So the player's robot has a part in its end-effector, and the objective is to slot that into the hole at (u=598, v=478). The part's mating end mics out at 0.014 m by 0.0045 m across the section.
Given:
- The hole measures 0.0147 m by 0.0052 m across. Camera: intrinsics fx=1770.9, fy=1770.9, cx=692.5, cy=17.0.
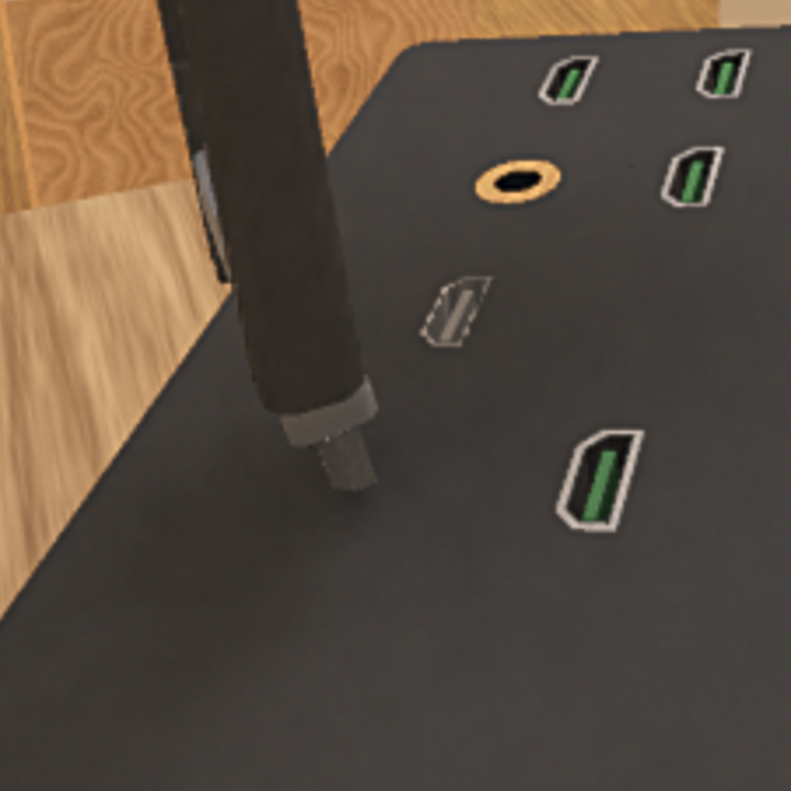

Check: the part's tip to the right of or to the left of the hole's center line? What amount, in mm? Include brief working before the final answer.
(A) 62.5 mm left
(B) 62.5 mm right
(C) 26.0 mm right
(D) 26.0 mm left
Leading end at [343, 456], hole at [598, 478]
Gap along the axis ≈ 2.3 mm
Pushed straight in, it lands at [347, 473]
Its miss has a component of 245.7 px left
Scale that way ≈ 9.45 px/mm
Offset = 245.7 / 9.45 = 26.0 mm
So: D

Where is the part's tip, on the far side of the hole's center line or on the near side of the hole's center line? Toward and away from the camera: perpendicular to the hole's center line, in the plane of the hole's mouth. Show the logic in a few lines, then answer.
Leading end at [343, 456], hole at [598, 478]
Gap along the axis ≈ 2.3 mm
Pushed straight in, it lands at [347, 473]
Its miss has a component of 63.4 px to the far side
Scale that way ≈ 5.63 px/mm
Offset = 63.4 / 5.63 = 11.3 mm
So: Far side

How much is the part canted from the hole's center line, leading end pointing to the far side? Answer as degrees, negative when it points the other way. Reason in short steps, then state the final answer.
Leading end at [343, 456]
10 mm back along its center line: [316, 382]
If it were straight, that would be at [325, 379]
The difference has a component of 0.7 px to the near side
At about 5.14 px/mm, that's 0.7 / 5.14 = 0.1 mm
Its back end leans asin(0.1 / 10) = 1° that way, so its leading end points to the far side
So: 1

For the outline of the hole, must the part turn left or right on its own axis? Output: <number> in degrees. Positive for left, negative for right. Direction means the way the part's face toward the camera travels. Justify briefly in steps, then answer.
Across its leading end, its midline runs from [323, 464] to [362, 447]
Matched to the hole, that would run from [324, 457] to [362, 454]
So it's rolled about 32° right
So: 32

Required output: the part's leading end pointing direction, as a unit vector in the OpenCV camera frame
[0.20, 0.89, 0.42]

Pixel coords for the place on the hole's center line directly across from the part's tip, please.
[595, 460]
